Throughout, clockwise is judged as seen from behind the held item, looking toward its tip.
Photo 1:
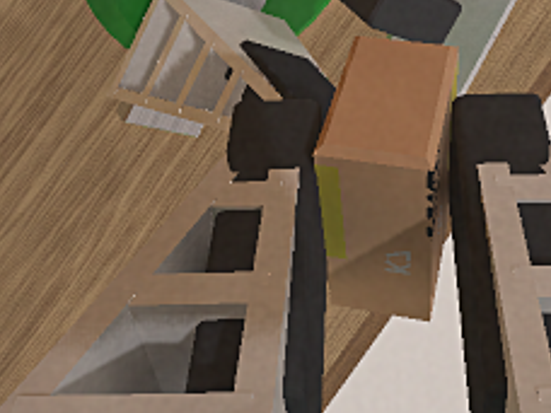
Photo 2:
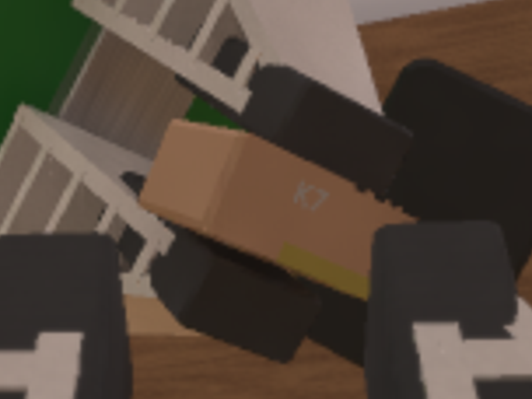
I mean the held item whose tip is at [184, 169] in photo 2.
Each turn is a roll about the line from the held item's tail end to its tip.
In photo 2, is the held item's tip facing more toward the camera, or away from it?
Toward
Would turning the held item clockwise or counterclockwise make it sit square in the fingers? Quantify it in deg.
Counterclockwise, 12°
